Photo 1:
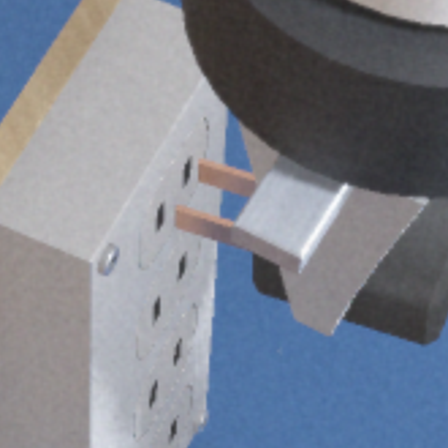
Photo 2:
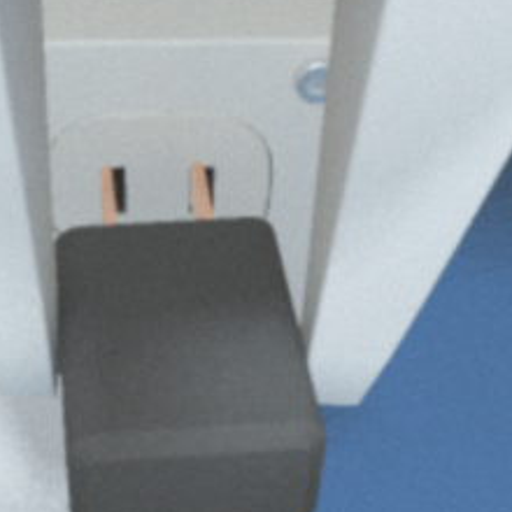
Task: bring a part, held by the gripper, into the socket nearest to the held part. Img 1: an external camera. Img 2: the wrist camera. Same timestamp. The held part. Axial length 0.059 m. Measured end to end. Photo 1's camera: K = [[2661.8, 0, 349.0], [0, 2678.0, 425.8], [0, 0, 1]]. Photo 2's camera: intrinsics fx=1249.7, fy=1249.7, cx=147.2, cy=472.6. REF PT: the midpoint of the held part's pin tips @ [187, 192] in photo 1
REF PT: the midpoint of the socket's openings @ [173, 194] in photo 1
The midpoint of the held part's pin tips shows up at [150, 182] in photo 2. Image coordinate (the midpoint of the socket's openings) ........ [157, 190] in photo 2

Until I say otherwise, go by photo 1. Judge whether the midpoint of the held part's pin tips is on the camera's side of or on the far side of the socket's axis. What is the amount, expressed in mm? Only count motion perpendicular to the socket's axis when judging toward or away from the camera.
4.0 mm to the camera's side
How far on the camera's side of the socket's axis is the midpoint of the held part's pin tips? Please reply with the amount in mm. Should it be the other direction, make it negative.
4.0
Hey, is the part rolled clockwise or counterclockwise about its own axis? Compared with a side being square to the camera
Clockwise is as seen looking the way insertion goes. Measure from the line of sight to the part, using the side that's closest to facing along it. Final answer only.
Clockwise
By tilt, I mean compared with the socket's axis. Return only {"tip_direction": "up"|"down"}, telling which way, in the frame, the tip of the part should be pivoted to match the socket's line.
{"tip_direction": "up"}
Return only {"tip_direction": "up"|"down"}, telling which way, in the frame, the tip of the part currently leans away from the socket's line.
{"tip_direction": "down"}
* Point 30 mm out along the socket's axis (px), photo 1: [305, 249]
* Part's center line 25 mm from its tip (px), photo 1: [301, 228]
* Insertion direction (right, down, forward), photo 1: [-0.91, -0.39, 0.14]
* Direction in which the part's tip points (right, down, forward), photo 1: [-0.94, -0.30, 0.15]
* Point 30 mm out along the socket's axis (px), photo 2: [162, 337]
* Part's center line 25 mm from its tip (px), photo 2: [167, 296]
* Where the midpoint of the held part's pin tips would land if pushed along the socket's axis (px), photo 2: [150, 167]
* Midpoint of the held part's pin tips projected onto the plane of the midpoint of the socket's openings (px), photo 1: [172, 186]
